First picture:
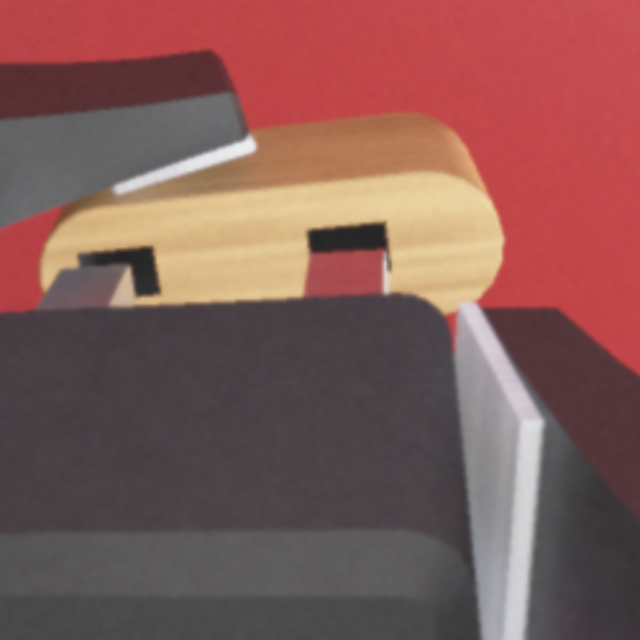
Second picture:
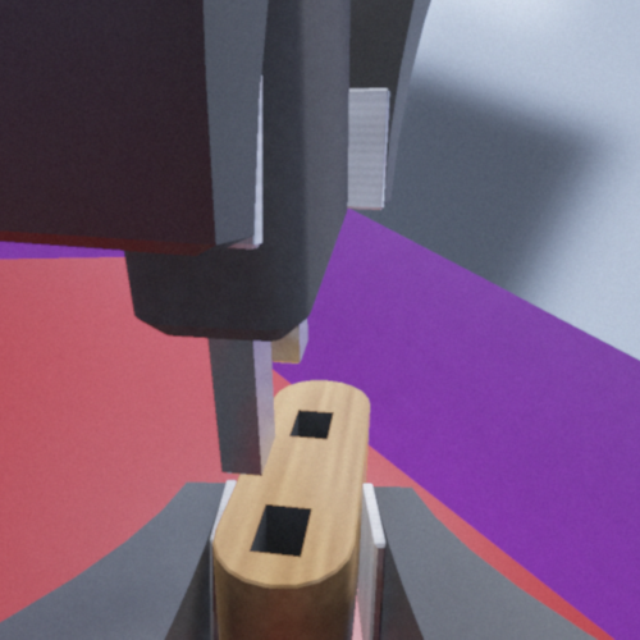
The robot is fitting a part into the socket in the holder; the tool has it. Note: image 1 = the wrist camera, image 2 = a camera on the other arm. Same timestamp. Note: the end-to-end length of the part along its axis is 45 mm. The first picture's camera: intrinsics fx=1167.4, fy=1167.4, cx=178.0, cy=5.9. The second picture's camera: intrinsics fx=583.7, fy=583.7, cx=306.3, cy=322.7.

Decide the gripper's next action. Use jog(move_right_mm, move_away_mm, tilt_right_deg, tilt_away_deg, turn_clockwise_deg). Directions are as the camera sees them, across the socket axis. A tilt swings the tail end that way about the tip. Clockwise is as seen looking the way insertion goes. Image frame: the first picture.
jog(0.9, 3.0, 6, -1, 0)
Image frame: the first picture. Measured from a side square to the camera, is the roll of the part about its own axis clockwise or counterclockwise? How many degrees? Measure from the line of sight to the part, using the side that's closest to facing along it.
Counterclockwise, 23.7 degrees
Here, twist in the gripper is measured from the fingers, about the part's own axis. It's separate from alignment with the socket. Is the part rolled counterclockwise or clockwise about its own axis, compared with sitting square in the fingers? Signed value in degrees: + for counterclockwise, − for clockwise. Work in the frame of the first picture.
8.9
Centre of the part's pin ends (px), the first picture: [221, 278]
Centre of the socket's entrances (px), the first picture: [232, 262]
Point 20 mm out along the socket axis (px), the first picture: [223, 374]
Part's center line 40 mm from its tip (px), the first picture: [116, 616]
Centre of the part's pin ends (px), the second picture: [272, 397]
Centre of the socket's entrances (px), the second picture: [299, 469]
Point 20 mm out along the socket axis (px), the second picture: [299, 315]
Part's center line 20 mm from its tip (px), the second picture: [263, 232]
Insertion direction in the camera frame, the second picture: [0.00, 0.94, 0.35]
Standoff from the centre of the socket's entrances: 9.6 mm
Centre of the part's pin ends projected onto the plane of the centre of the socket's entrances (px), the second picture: [274, 467]
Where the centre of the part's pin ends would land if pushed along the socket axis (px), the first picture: [226, 232]
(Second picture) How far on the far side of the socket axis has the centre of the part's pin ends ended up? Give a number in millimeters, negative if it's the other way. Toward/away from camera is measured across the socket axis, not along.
0.4
